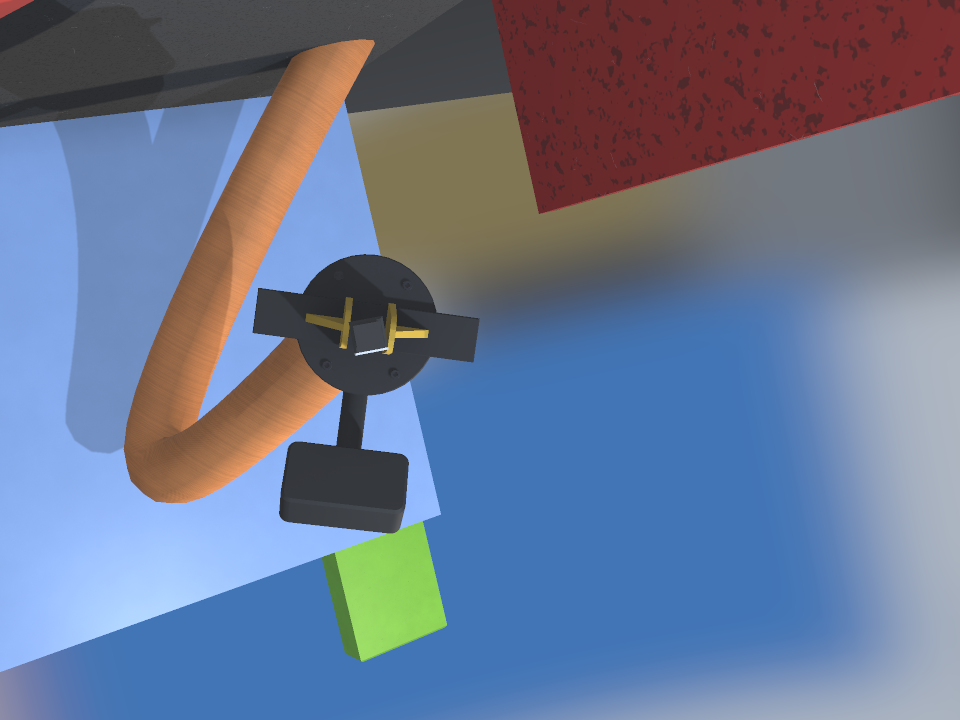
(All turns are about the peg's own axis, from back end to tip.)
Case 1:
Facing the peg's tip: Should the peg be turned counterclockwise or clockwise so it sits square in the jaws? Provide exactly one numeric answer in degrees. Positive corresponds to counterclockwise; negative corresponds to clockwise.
-18

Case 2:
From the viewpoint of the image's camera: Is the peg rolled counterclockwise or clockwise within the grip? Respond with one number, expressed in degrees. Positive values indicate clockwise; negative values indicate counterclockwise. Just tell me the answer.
-18
